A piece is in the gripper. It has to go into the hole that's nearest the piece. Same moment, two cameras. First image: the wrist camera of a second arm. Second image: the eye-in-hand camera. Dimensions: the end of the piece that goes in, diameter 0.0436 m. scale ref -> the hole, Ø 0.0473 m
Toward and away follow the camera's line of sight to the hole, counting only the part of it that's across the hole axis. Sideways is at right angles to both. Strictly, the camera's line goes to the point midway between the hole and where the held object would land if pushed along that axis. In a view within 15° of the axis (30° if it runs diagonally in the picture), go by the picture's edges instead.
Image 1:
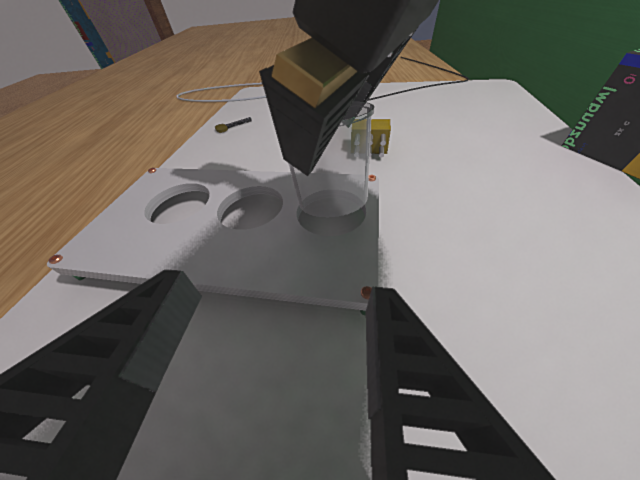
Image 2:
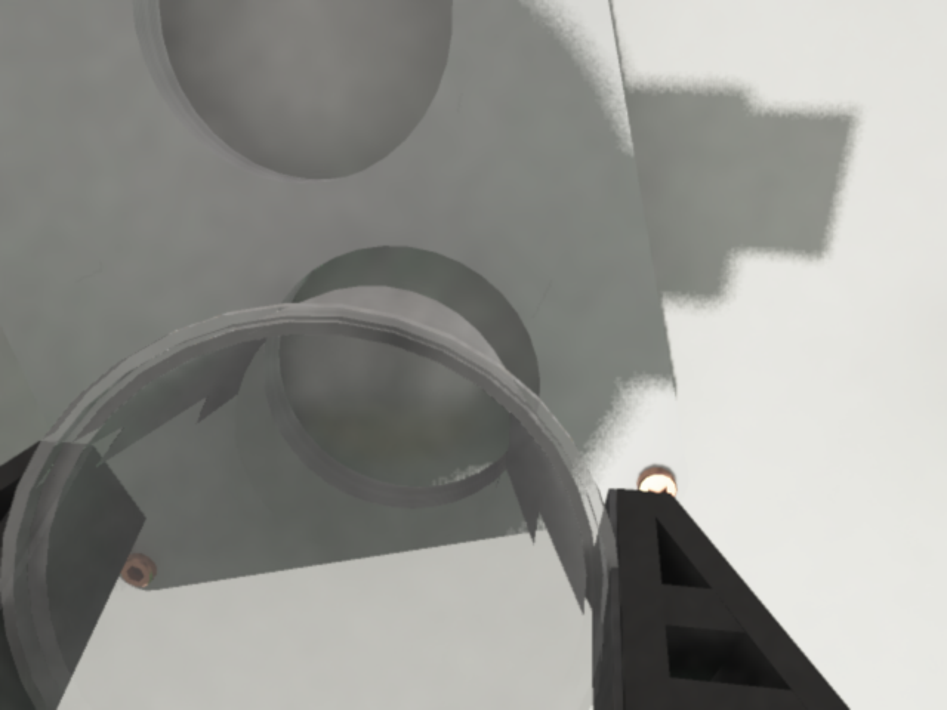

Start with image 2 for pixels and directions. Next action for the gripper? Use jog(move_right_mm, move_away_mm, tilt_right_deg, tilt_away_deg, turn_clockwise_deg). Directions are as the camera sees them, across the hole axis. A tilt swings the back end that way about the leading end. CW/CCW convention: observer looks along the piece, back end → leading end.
jog(0.2, -2.7, -4, 10, 0)
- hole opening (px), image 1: (331, 210)
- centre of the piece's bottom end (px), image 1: (332, 198)
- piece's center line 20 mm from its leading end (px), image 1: (329, 168)
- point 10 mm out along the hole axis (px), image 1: (330, 198)
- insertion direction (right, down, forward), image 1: [0.07, 0.66, 0.75]
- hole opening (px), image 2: (399, 385)
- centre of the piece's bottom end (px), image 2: (374, 427)
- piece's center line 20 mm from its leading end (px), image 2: (359, 476)
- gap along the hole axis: 12.0 mm
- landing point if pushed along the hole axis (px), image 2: (391, 397)
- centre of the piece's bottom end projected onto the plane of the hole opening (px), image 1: (333, 212)
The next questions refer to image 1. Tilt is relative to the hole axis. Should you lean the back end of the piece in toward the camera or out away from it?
toward
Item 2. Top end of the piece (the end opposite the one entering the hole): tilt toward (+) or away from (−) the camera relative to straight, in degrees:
-10°
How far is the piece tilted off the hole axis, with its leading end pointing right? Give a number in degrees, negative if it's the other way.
4
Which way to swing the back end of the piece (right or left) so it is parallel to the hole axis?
right
